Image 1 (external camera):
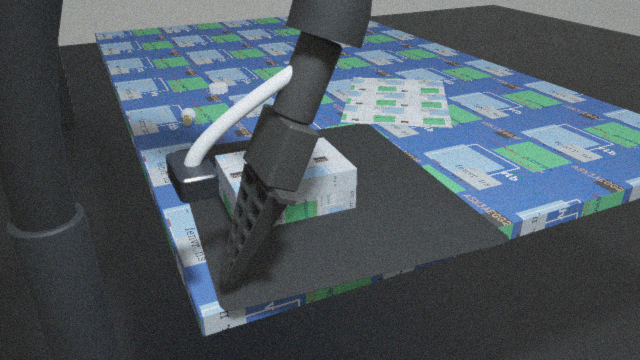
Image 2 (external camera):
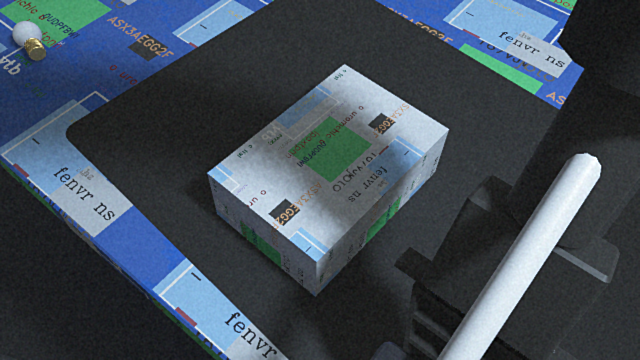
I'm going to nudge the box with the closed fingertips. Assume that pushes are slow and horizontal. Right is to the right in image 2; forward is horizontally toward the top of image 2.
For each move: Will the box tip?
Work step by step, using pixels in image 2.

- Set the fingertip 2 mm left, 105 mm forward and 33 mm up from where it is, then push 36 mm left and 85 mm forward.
Center of mass: (330, 172)
Path: (393, 265) to (339, 167)
The push is 53 mm up, and the edge of the base is 64 mm past the center of mass.
Tipping takes table friction over about 1.2, and most tables have less.
Answer: No.
